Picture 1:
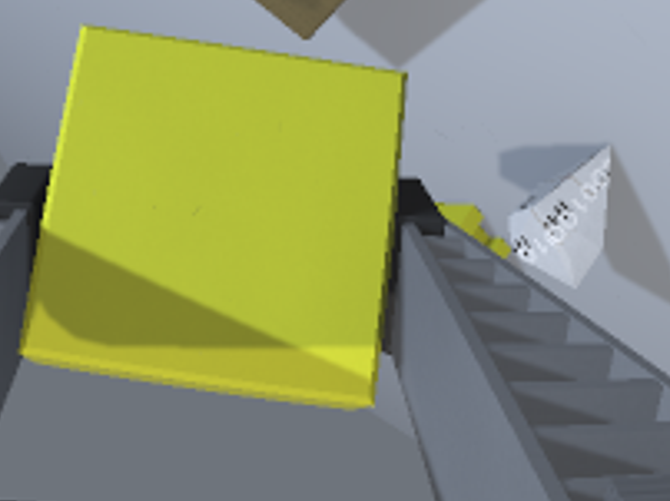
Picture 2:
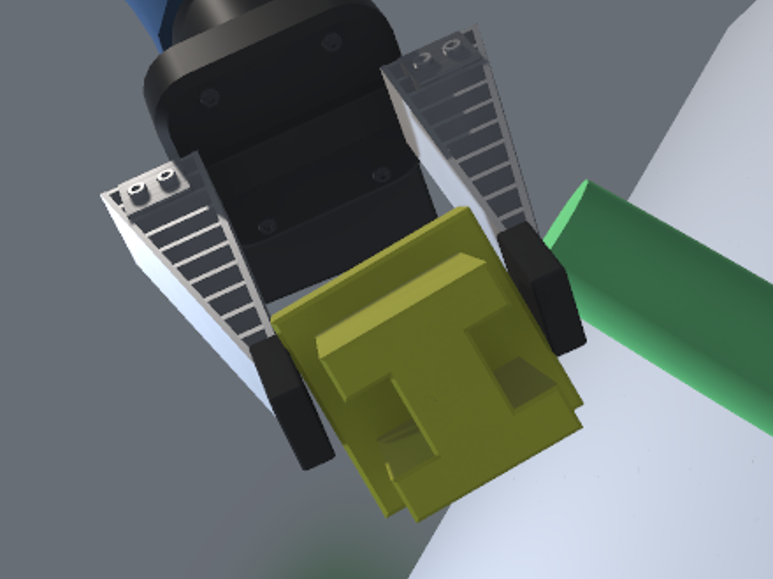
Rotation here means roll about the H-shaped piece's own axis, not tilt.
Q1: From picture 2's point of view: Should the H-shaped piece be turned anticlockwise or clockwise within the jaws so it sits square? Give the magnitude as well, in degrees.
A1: clockwise, 6°
